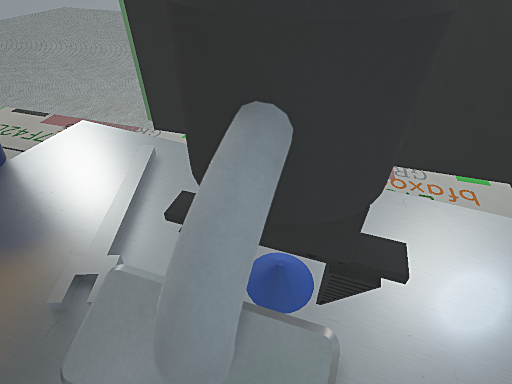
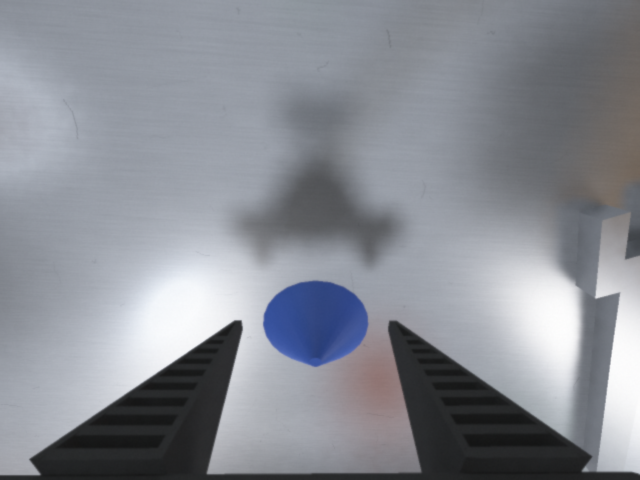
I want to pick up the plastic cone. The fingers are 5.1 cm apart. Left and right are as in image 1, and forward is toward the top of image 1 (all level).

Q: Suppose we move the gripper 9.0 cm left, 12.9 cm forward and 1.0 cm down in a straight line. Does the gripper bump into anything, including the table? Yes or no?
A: Yes
